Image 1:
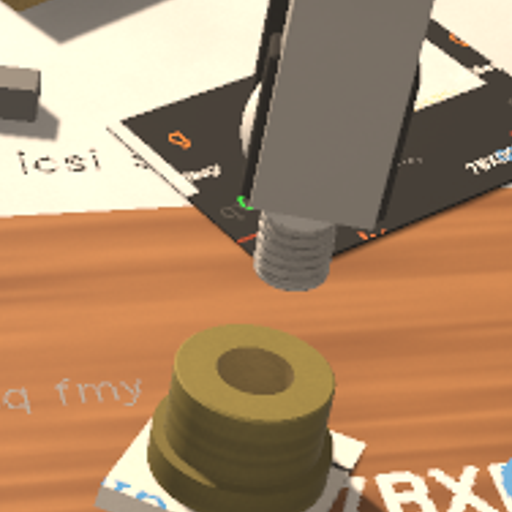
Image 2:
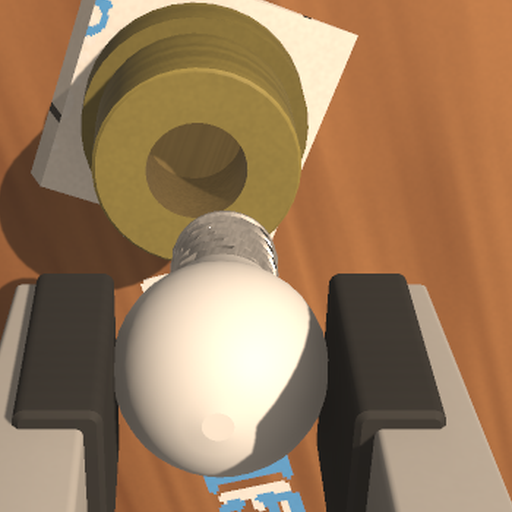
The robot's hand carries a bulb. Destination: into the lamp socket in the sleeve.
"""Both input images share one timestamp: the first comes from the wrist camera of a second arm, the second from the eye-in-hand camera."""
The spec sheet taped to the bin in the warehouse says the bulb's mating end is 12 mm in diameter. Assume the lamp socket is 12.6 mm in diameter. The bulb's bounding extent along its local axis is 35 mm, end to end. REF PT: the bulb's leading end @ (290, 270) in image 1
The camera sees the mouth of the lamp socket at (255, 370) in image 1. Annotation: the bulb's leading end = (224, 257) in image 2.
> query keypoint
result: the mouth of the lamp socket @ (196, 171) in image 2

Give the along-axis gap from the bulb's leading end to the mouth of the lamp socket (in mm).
17.9

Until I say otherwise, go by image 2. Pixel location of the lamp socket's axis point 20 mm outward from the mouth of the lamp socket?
(200, 245)

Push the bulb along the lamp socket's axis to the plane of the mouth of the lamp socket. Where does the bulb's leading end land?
(219, 190)

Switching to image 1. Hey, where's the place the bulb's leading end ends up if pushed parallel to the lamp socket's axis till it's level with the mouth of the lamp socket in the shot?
(271, 362)

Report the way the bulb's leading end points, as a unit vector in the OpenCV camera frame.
[-0.09, 0.75, 0.65]

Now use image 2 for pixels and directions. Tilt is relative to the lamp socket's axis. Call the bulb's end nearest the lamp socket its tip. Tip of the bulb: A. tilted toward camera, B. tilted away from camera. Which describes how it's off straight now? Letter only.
B

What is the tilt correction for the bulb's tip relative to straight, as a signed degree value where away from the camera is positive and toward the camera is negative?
-3°

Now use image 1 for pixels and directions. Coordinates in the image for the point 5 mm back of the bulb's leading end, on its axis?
(294, 244)

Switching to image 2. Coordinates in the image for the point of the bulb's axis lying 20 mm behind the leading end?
(221, 343)

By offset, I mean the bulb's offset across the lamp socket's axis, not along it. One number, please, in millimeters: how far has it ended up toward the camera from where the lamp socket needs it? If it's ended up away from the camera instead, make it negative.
-2.7 mm

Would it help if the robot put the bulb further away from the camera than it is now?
No

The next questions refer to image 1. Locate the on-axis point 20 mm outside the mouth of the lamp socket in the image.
(276, 266)

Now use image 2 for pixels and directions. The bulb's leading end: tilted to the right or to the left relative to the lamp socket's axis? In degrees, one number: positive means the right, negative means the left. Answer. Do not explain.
3

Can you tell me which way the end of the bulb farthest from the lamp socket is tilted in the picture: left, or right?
Left

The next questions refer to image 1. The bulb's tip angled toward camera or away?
away

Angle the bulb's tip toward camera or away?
toward
